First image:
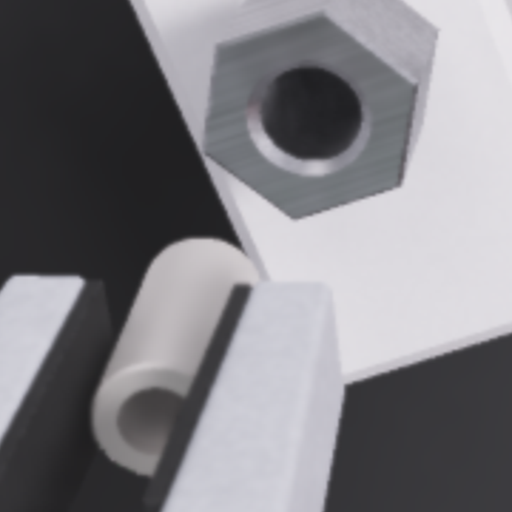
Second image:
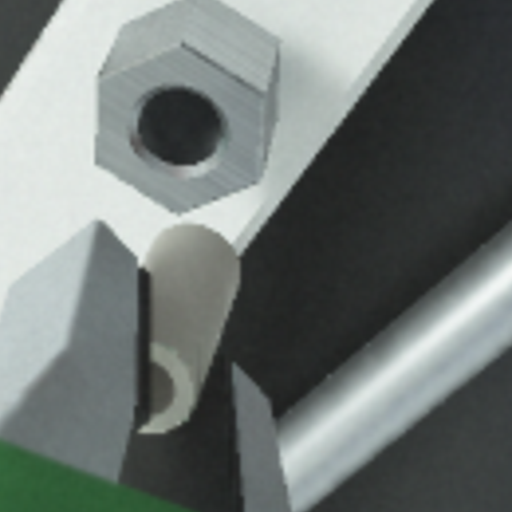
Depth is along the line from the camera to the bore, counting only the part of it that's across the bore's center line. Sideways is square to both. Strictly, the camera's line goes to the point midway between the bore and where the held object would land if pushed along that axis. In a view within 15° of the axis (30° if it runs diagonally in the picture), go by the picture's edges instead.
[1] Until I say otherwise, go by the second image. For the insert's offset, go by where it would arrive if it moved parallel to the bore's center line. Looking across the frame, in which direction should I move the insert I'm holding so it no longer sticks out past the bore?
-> To the left.
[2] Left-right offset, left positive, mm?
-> -5.1 mm
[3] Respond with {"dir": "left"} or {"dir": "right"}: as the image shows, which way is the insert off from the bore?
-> {"dir": "right"}
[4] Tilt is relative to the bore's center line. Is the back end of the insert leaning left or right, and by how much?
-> Left, 3°
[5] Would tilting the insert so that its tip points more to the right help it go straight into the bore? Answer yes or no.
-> no
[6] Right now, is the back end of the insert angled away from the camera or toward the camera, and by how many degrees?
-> Toward the camera, 2 degrees
